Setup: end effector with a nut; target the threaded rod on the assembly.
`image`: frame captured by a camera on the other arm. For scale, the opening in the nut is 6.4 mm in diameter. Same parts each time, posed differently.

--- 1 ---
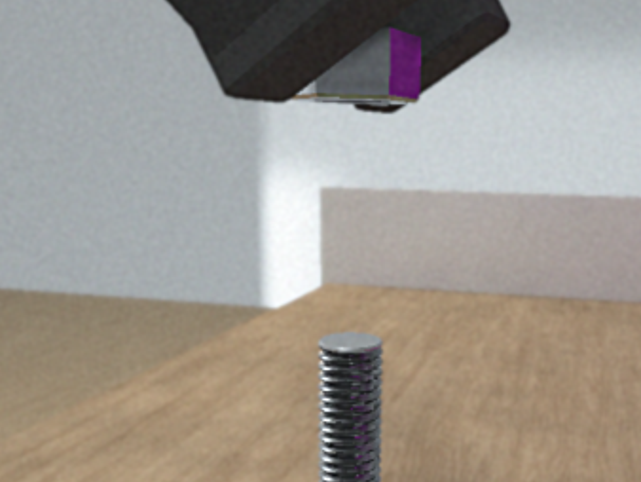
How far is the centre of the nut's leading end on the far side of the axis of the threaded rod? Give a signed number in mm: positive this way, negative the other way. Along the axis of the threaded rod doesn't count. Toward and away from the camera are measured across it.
0.0

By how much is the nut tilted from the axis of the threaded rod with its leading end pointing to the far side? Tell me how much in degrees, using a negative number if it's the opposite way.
0

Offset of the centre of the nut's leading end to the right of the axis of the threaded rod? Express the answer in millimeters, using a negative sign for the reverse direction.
0.0
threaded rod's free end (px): x=350, y=339

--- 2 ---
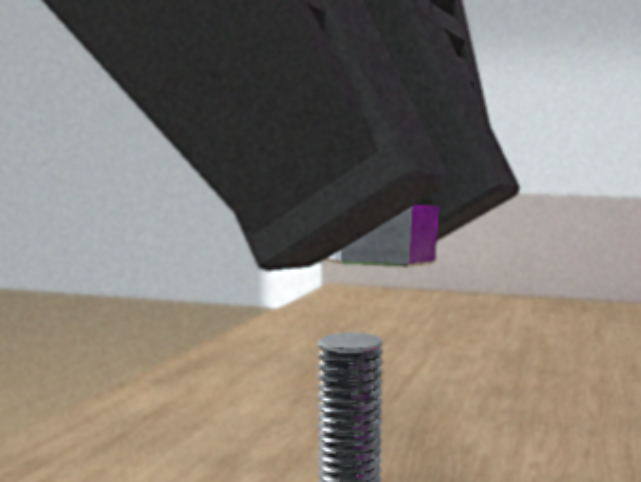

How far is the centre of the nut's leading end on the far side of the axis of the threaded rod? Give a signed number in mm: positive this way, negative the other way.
+0.8

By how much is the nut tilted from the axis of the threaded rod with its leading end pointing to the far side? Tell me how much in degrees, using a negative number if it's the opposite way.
-4

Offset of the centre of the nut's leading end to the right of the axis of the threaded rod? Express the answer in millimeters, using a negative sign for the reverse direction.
+1.9
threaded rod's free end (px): x=350, y=339

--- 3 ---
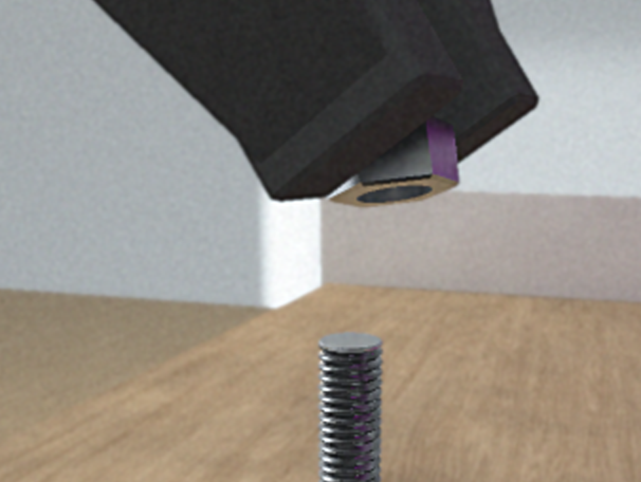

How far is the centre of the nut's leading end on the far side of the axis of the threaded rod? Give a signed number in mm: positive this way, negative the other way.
-2.1

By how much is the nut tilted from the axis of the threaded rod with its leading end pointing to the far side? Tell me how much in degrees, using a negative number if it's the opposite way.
-15

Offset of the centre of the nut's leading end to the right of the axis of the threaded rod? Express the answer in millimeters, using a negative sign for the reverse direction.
+3.6
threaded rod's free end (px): x=350, y=339

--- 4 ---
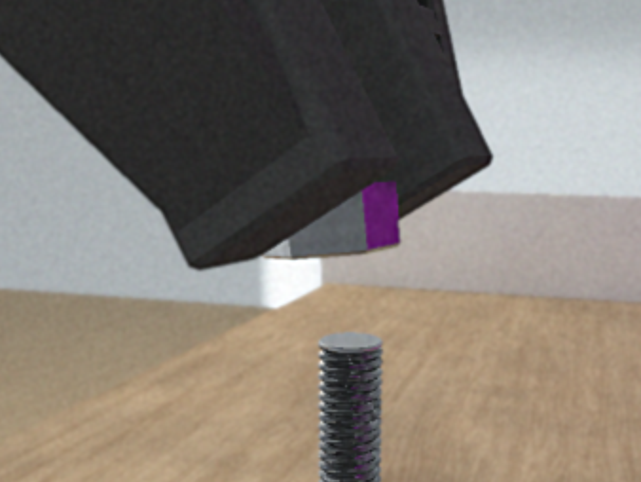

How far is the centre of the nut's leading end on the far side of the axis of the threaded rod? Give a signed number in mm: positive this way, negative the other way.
-5.6

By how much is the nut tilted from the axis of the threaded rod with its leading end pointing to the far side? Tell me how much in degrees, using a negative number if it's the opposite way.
-4

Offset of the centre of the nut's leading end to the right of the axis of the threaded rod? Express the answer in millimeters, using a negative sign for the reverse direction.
-1.6
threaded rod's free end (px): x=350, y=339

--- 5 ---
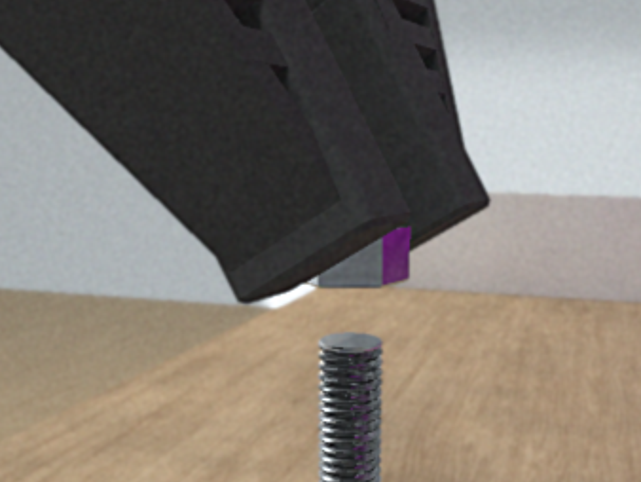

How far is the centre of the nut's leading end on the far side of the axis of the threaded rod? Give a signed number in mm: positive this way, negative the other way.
+4.1

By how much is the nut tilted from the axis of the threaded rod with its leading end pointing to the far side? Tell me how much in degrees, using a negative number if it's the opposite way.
-3

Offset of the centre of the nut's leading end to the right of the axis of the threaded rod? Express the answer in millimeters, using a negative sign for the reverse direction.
-0.1
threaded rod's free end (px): x=350, y=339

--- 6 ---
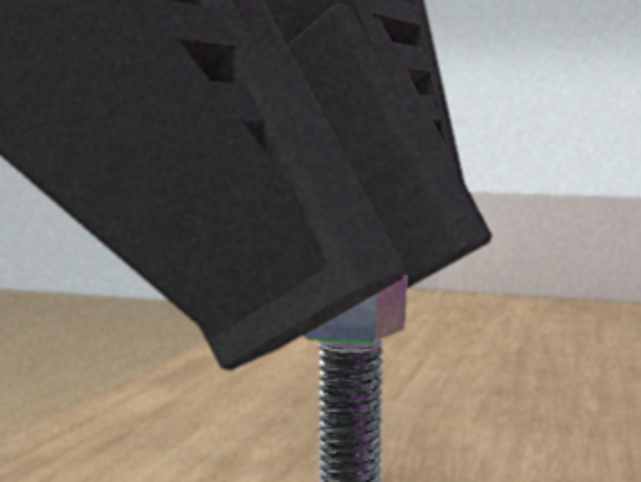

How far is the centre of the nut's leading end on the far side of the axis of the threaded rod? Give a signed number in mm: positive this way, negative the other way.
-1.5

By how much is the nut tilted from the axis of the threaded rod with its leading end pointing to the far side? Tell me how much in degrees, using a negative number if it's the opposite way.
-2

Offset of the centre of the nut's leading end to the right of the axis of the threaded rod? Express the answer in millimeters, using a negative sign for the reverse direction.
-0.8
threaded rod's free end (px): x=350, y=339

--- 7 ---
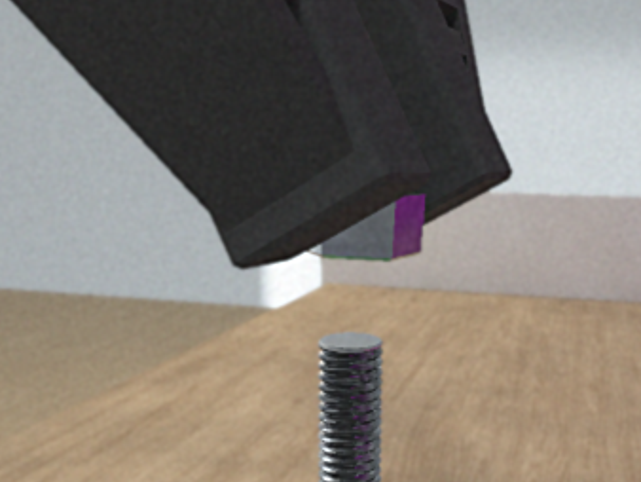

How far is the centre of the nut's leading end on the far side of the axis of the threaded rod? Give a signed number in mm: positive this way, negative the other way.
-1.4

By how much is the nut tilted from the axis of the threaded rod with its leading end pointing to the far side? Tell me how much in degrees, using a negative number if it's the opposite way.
0

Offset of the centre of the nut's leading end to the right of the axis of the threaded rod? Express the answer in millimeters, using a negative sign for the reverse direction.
+0.4
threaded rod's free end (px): x=350, y=339

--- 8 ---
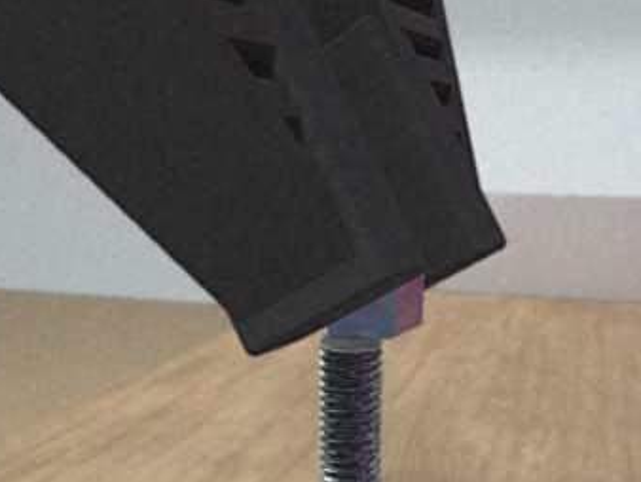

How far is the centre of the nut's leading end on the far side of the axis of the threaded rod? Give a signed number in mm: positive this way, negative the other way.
+0.8

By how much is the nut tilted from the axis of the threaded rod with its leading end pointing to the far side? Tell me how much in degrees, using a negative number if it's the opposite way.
0

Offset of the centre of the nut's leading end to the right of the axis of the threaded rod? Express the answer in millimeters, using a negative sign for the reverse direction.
+0.9
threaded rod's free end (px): x=350, y=339
